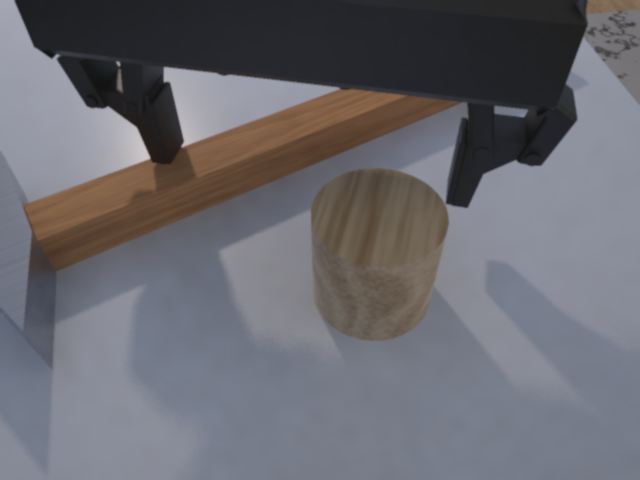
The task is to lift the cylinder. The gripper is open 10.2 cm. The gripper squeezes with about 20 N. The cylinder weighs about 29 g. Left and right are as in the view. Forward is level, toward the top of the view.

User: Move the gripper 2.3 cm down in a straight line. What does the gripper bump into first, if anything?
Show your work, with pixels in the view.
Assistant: Path of the gripper's tip: (307, 171) to (308, 214)
Height above the table: 1.8 cm to -0.5 cm
After 0.3 cm, a finger hits the hammer at (184, 147).
Answer: The hammer
